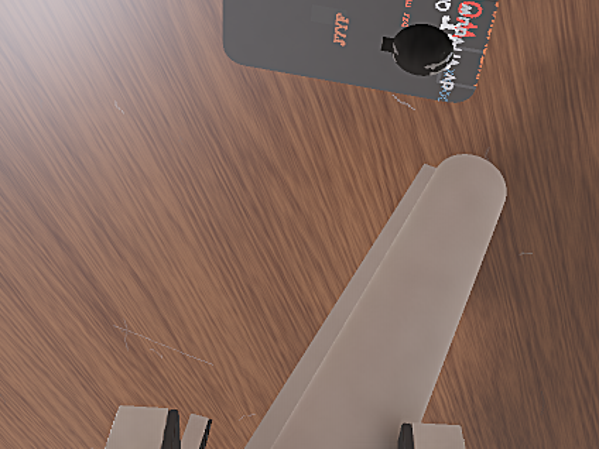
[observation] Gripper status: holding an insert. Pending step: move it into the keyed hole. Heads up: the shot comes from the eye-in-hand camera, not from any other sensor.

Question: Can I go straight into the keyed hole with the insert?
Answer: Not yet. Tilt the insert's rear end 11.7 deg right and 14.8 deg away from the camera, pivoting on its leading end. Shift the insert 10 mm left and 3 mm toward the camera. Then slide it straight in.
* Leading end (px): (469, 186)
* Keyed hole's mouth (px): (422, 50)
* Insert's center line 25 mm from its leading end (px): (426, 274)
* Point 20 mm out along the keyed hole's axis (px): (411, 116)
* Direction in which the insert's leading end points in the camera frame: [0.40, -0.37, 0.84]
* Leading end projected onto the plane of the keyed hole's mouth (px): (476, 69)
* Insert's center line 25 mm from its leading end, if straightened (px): (461, 319)
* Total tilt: 18.8 deg
